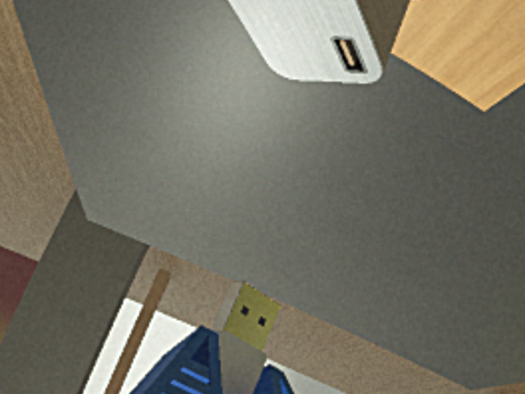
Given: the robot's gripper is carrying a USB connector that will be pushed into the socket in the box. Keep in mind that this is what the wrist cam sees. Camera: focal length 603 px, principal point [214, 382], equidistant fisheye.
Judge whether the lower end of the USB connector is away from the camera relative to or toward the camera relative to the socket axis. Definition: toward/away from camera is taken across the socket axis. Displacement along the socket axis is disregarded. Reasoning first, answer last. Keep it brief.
Tip at [257, 293], socket at [349, 55]
Gap along the axis ≈ 75.1 mm
Pushed straight in, it lands at [358, 51]
Its miss has a component of 7.6 px toward the camera
Scale that way ≈ 2.24 px/mm
Offset = 7.6 / 2.24 = 3.4 mm
Answer: toward

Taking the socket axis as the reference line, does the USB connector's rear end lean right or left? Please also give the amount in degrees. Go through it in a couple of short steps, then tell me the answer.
Tip at [257, 293]
10 mm back along its center line: [240, 333]
If it were straight, that would be at [240, 333]
The difference has a component of 0.0 px left
At about 4.52 px/mm, that's 0.0 / 4.52 = 0.0 mm
Its rear end leans asin(0.0 / 10) = 0° that way
Answer: 0°

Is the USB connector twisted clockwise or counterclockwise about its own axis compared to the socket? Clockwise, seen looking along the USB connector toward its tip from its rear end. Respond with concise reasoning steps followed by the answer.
Across its tip, its midline runs from [237, 280] to [275, 305]
Matched to the socket, that would run from [246, 281] to [267, 303]
So it's rolled about 24° counterclockwise
Answer: counterclockwise

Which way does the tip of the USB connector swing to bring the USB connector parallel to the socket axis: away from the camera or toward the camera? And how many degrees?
0°

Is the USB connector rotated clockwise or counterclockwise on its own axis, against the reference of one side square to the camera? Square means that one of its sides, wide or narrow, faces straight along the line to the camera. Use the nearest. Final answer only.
clockwise
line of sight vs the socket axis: 50°
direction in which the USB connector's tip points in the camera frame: [0.39, -0.92, 0.11]
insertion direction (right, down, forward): [0.39, -0.92, 0.11]
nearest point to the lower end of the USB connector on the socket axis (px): [247, 293]
